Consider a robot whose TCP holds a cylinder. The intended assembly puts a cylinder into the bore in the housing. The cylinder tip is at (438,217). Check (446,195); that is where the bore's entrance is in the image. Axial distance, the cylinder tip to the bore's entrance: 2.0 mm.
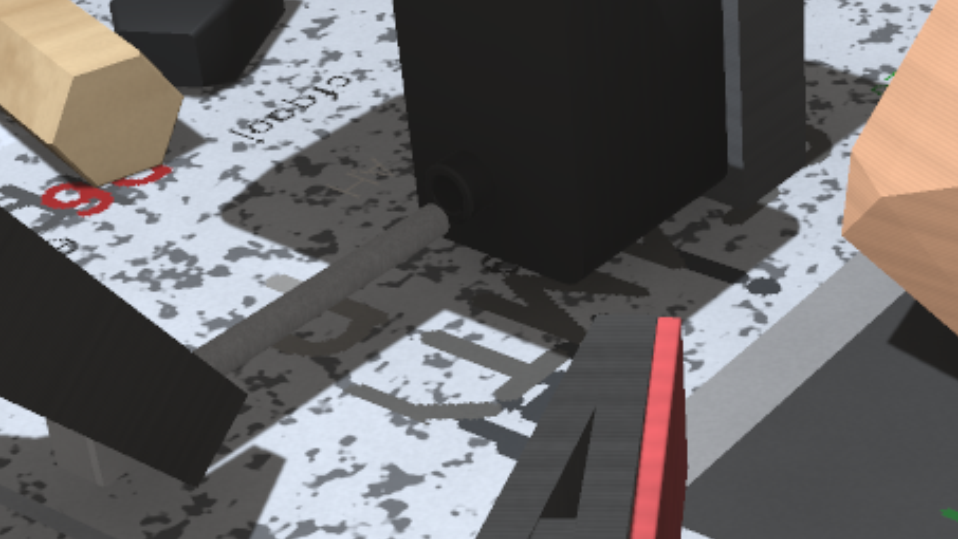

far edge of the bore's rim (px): (436,201)
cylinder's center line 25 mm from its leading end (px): (299,306)
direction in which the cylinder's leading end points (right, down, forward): [0.56, -0.49, 0.67]
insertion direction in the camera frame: [0.56, -0.49, 0.67]
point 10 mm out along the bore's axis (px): (393,228)
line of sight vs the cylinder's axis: 52°
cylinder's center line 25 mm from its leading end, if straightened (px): (299,306)
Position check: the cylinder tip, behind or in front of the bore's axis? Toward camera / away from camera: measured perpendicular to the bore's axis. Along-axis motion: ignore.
behind
